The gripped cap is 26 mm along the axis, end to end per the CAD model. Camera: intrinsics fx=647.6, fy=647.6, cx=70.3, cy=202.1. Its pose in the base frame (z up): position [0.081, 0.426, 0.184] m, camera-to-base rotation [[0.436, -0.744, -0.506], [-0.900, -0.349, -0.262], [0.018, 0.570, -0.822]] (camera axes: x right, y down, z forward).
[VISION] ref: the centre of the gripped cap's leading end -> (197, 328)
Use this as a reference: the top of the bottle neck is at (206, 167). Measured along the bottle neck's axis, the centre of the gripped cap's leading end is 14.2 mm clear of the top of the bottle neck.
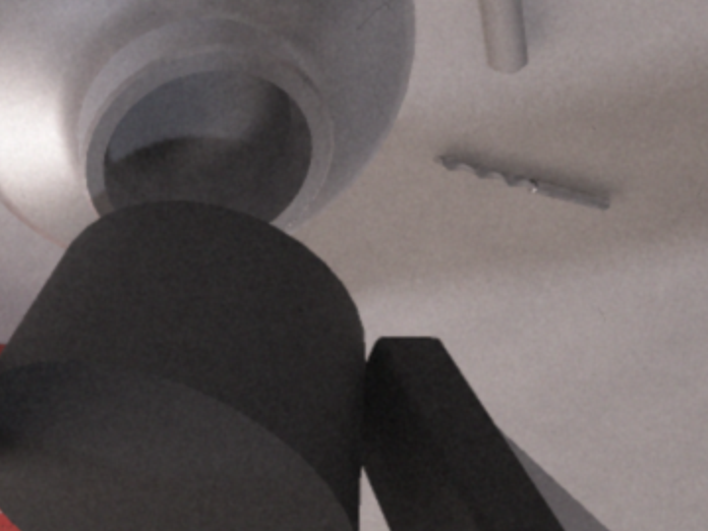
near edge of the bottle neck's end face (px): (177, 59)
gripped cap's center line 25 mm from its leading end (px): (142, 499)
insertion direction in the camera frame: [-0.02, -0.57, 0.82]
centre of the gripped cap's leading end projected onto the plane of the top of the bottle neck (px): (180, 258)

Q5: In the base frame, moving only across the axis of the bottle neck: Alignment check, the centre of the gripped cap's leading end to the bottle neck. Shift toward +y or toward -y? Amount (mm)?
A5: +y, 5.1 mm

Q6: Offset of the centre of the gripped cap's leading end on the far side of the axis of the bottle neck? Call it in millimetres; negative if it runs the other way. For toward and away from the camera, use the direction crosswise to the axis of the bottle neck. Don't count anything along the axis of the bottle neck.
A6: +14.3

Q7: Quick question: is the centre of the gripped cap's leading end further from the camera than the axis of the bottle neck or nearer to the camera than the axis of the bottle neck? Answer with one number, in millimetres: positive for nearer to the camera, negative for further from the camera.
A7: -14.3

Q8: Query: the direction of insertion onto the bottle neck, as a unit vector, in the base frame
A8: [0.00, 0.00, -1.00]

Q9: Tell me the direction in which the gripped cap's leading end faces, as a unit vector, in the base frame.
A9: [0.18, -0.34, -0.92]

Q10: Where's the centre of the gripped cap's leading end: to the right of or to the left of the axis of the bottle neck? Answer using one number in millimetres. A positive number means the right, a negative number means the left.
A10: -7.0

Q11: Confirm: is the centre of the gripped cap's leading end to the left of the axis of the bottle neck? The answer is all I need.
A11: yes
